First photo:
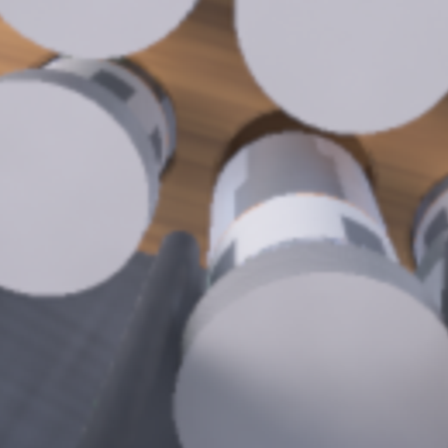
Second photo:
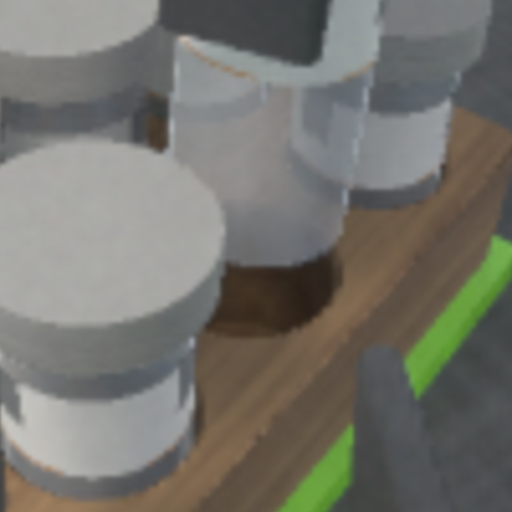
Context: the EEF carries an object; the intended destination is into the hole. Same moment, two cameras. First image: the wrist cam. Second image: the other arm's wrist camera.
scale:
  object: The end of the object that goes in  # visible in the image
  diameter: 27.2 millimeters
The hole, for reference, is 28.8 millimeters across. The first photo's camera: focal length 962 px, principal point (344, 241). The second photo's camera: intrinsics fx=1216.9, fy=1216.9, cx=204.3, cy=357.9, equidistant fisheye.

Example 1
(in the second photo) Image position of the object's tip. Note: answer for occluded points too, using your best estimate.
(252, 215)
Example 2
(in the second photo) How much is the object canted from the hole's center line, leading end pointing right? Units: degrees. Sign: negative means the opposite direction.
-3
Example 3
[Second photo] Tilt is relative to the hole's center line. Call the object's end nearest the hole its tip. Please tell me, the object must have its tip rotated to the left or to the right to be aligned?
To the right.
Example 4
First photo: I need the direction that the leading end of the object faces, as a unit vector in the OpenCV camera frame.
[-0.10, -0.38, 0.92]
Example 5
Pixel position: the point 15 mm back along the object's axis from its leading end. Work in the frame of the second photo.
(264, 132)
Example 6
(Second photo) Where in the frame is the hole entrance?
(246, 266)
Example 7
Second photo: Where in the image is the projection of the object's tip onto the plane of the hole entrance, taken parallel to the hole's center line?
(247, 267)
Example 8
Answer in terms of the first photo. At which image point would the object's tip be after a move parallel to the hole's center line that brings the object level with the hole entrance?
(295, 187)
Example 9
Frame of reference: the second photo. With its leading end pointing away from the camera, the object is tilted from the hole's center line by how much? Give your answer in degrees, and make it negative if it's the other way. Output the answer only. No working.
-5
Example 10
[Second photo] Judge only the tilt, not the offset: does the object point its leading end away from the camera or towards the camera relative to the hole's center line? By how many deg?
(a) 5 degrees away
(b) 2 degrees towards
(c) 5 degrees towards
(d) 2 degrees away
c
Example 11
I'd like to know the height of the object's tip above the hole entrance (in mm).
10.9
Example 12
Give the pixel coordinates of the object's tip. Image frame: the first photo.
(292, 207)
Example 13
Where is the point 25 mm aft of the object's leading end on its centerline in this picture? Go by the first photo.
(301, 266)
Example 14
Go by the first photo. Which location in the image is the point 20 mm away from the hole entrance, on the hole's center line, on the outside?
(289, 224)
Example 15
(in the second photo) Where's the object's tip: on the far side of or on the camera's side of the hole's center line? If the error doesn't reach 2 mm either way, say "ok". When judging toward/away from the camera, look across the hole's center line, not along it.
ok
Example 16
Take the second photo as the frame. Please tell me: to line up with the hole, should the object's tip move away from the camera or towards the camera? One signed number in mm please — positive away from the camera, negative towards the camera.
0.0
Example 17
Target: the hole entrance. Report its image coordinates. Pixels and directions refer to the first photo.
(295, 186)
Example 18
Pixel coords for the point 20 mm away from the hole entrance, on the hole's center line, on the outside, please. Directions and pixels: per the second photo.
(254, 168)
